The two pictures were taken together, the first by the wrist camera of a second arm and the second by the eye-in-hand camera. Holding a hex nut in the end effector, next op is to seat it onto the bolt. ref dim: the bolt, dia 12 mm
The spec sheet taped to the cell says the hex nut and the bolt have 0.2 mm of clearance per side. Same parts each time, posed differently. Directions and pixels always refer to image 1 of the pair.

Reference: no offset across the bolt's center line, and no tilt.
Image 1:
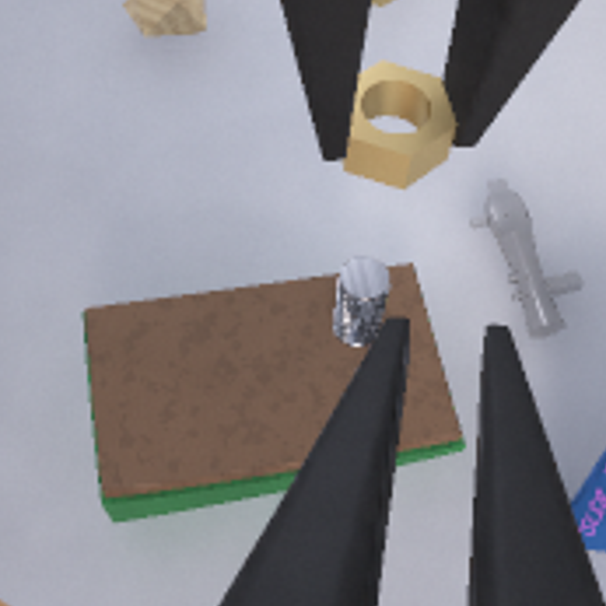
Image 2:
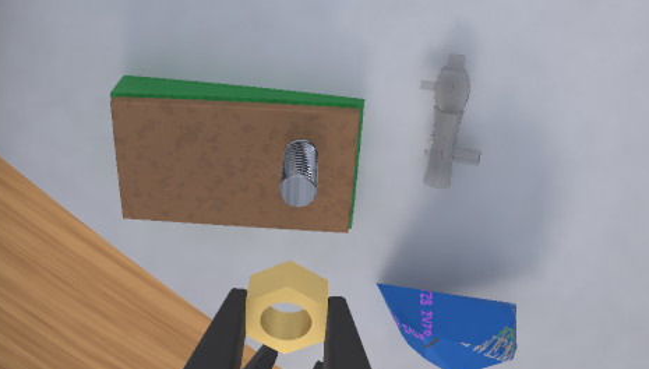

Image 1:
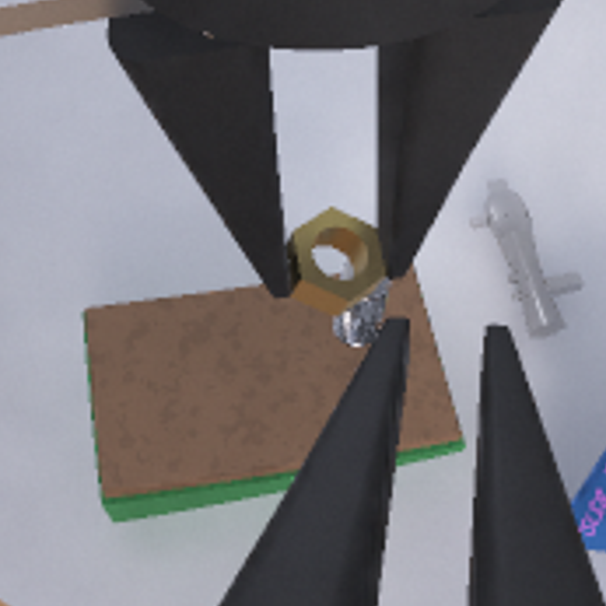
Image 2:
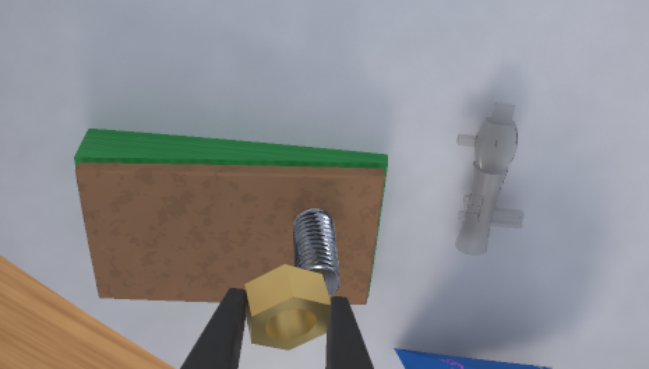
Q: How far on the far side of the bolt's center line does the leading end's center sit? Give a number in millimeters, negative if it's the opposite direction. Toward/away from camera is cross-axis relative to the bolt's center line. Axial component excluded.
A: -2.3
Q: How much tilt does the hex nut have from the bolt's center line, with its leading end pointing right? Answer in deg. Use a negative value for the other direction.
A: -13
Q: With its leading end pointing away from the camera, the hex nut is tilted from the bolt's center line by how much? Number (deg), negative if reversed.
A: 4
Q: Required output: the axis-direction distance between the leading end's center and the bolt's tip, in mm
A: 3.9 mm

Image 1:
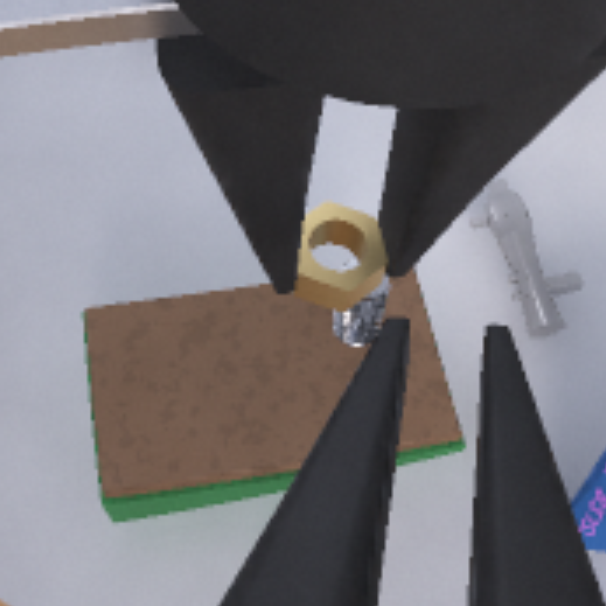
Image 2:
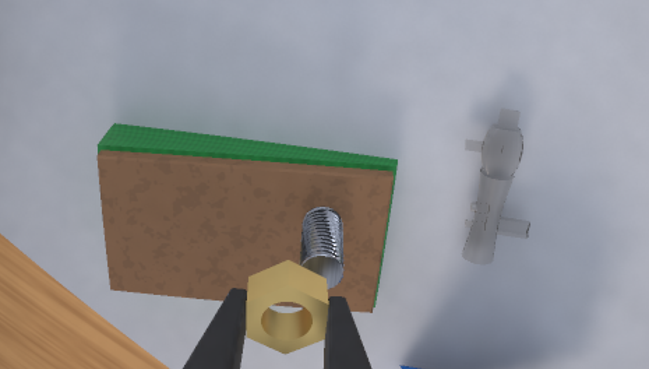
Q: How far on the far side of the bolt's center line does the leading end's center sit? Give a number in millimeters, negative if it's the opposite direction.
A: -4.1
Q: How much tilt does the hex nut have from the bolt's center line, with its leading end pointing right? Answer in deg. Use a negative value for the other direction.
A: -4
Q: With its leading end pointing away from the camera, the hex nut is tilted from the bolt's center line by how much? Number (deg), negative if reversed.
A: 0
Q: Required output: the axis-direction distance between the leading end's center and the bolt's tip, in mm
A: 8.6 mm

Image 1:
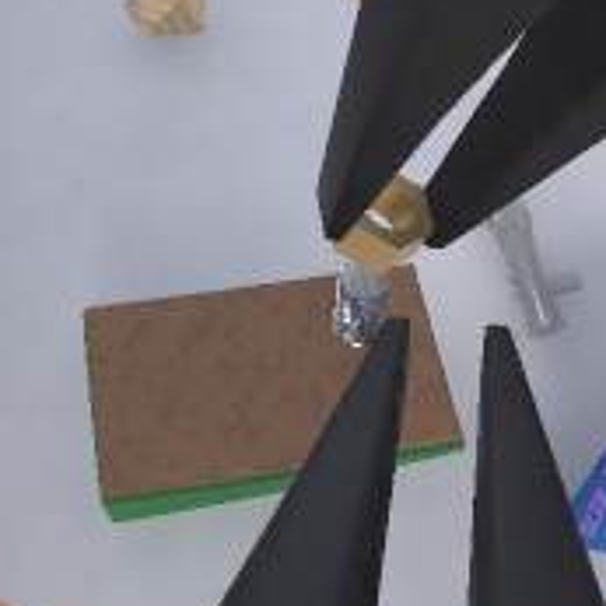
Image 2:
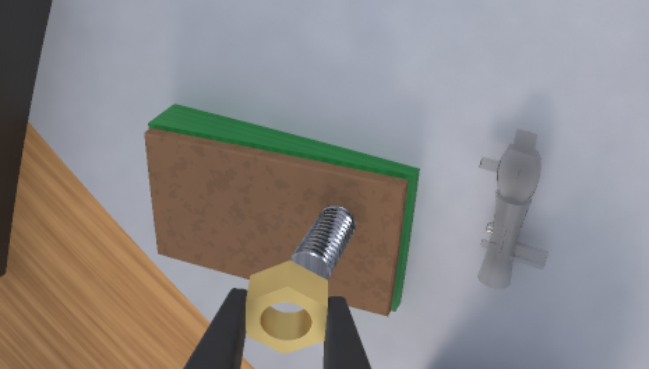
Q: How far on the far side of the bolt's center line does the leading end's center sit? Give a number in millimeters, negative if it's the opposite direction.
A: 2.6
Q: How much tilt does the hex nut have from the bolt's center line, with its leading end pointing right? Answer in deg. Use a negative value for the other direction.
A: -17
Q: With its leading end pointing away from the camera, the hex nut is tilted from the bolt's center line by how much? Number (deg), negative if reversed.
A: -7
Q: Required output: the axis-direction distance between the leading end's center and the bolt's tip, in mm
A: 14.7 mm

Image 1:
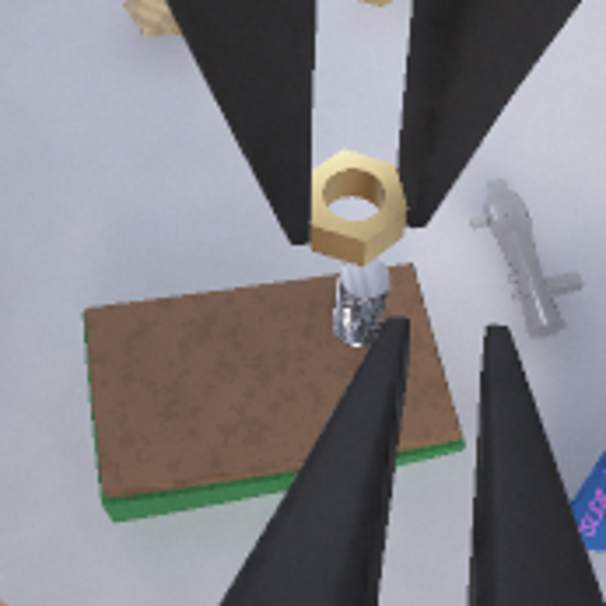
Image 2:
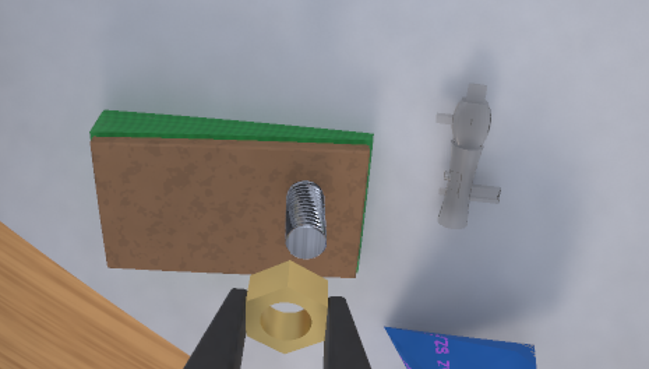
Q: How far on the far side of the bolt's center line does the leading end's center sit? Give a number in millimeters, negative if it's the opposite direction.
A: -1.0
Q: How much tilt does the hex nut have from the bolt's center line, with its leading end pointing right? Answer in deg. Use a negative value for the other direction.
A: 2
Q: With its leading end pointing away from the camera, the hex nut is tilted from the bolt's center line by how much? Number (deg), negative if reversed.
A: 1
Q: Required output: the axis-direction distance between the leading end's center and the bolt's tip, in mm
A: 23.1 mm
